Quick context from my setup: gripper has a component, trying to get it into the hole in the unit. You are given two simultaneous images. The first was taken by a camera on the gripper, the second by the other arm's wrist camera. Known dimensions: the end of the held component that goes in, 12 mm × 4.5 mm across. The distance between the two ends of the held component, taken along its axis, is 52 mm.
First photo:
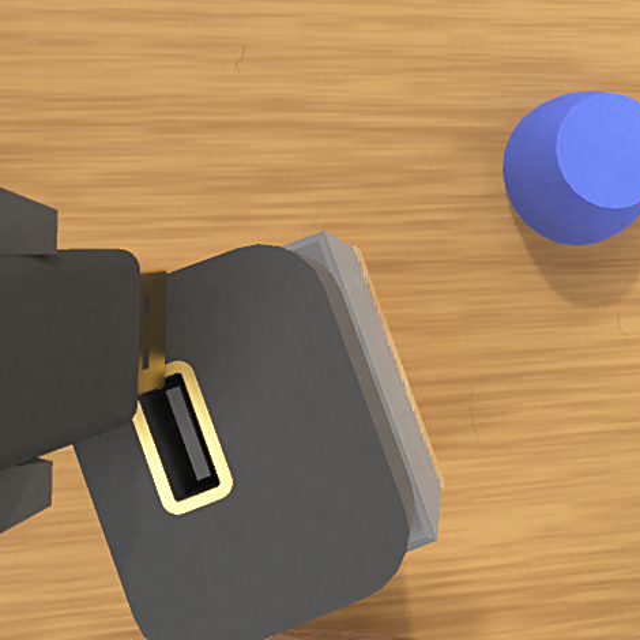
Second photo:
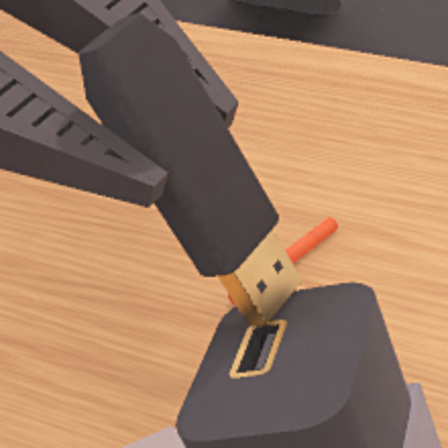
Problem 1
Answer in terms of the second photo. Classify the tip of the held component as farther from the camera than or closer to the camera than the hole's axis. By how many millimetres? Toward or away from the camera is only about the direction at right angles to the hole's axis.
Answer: 10 mm farther

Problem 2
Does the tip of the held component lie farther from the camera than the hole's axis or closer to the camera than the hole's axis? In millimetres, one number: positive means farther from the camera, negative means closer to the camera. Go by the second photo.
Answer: +10

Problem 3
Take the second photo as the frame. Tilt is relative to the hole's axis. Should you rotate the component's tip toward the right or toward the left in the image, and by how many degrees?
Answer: Toward the left, 9°

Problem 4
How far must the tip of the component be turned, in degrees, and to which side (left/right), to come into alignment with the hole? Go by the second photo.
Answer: 9 degrees, left

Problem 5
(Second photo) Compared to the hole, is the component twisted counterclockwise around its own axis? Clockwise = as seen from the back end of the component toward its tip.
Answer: No

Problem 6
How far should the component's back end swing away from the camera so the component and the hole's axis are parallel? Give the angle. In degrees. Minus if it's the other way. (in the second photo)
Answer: -4
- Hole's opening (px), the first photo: (178,437)
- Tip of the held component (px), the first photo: (144,327)
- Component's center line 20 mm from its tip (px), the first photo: (63,344)
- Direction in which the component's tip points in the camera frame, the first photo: [0.02, 0.04, 1.00]
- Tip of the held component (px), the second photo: (276,303)
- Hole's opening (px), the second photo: (258,348)
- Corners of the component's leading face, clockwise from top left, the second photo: (284,281), (303,280), (267,325), (248,326)
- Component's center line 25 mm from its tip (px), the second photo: (202,182)
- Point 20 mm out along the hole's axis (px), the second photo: (215,246)
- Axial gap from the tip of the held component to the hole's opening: 1 mm
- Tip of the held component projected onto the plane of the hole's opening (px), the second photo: (277,306)
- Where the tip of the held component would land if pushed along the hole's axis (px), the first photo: (145,327)
